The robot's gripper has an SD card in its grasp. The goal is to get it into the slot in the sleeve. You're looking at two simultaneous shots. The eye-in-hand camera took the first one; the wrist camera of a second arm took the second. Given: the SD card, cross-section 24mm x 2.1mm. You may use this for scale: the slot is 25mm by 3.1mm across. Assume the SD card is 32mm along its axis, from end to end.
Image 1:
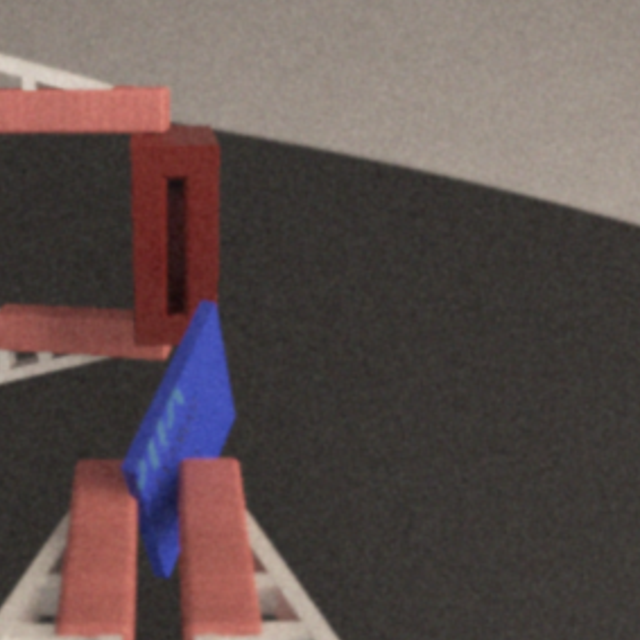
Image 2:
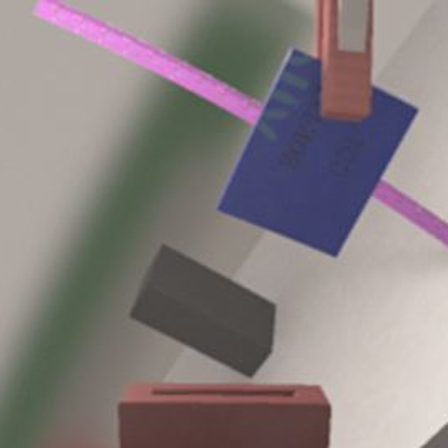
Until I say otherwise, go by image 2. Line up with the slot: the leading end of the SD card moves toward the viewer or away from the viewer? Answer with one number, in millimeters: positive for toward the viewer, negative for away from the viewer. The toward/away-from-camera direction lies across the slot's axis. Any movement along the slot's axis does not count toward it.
6.3

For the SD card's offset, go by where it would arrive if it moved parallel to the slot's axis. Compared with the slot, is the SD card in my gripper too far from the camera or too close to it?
It's too far from the camera.

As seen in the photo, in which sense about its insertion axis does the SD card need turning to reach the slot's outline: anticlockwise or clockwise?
clockwise

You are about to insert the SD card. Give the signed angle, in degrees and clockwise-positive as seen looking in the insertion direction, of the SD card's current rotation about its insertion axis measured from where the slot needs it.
-6°

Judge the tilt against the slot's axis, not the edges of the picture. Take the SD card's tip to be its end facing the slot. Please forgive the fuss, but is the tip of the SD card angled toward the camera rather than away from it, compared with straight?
No

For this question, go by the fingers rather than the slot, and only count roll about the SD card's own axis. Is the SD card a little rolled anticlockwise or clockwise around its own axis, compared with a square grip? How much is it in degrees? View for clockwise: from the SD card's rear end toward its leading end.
Anticlockwise, 10°

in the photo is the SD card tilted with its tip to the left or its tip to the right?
left

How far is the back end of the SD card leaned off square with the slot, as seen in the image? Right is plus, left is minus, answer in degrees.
23°
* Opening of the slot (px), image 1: (175, 249)
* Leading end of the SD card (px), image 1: (219, 360)
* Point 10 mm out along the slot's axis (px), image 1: (176, 266)
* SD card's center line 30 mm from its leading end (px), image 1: (150, 516)
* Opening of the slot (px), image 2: (225, 392)
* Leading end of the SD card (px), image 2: (277, 232)
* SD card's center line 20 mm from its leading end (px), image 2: (326, 137)
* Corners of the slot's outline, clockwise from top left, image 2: (156, 389), (293, 391), (294, 395), (155, 393)
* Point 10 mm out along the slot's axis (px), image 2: (225, 337)
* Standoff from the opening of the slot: 28.8 mm
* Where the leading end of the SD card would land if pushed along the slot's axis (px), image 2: (273, 385)
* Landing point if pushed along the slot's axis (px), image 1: (209, 298)
